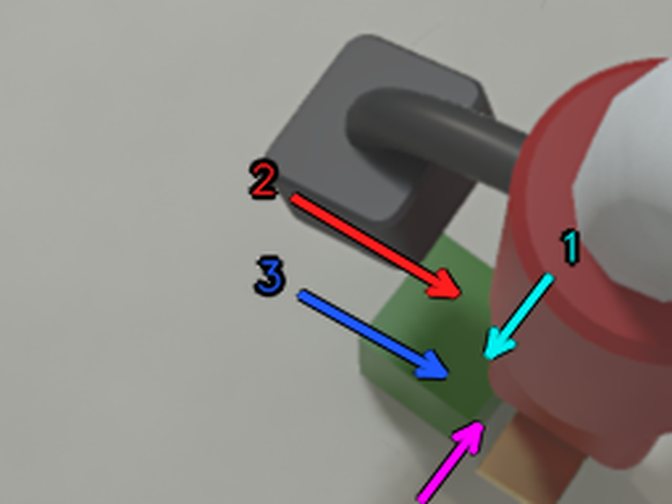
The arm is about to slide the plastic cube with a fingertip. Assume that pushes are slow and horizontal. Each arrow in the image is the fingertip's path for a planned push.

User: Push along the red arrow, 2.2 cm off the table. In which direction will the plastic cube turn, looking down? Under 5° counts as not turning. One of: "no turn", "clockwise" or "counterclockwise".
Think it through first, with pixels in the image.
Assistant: The push goes from (294, 198) to (454, 292).
In the image, it goes mostly right.
The center of mass is at (453, 344).
The push's line passes above the center of mass.
Pushing right, above the center of mass, turns it clockwise.
Answer: clockwise
